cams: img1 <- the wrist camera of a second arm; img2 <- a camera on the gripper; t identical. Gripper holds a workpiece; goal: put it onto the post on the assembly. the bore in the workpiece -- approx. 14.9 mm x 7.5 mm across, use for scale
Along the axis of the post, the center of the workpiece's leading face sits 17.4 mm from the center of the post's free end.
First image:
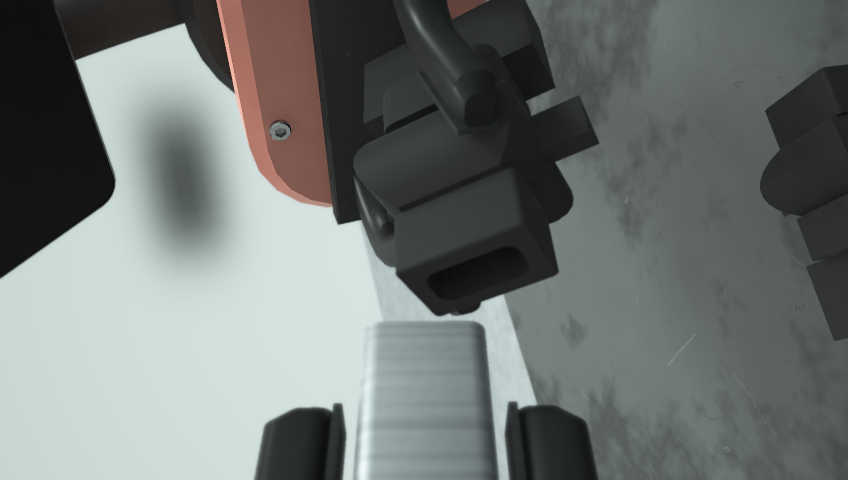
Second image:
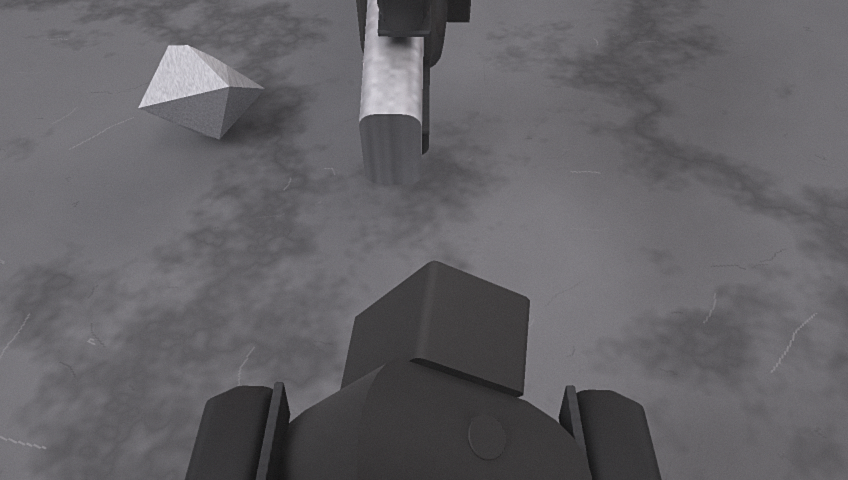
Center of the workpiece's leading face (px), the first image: [477, 274]
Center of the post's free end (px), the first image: [424, 341]
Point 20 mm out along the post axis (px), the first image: [423, 233]
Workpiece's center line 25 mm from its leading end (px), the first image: [464, 158]
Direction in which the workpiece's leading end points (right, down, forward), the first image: [0.04, 0.75, -0.66]
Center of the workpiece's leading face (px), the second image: [437, 308]
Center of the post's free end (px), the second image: [391, 151]
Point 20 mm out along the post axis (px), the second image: [385, 300]
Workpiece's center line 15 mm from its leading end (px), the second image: [420, 430]
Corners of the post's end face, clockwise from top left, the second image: [357, 113], [421, 114], [421, 184], [366, 184]
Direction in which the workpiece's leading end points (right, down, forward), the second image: [0.14, -0.85, 0.51]
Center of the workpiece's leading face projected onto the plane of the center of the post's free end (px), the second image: [437, 187]
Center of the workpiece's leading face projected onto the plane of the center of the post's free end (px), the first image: [486, 370]

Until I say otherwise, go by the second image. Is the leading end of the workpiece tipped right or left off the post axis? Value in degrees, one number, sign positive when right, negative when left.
7

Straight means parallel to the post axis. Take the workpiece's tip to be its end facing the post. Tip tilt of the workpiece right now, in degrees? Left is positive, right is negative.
-7°

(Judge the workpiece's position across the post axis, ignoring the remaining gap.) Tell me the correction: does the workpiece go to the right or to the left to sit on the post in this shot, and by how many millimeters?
To the left, 6.0 millimeters

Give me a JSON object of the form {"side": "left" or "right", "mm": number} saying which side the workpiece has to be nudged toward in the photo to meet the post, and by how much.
{"side": "left", "mm": 6.0}

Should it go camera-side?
Yes.

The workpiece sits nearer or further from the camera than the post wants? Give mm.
Further, 7.7 mm.

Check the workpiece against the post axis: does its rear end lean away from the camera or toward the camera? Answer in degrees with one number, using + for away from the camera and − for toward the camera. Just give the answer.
-2

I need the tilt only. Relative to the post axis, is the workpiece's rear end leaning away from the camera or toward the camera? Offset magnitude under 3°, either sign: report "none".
none

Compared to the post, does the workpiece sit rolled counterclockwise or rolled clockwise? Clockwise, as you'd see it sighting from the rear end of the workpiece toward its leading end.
Clockwise

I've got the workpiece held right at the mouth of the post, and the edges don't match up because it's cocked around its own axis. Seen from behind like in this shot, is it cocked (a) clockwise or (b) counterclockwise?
a

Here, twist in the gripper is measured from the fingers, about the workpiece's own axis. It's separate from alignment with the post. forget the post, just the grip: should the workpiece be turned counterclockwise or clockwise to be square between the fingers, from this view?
counterclockwise

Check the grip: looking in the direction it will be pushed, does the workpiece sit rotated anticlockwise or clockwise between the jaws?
It sits rotated clockwise between the jaws.

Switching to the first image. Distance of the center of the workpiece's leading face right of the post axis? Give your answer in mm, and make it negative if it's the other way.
7.5

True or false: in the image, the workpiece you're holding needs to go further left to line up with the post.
True
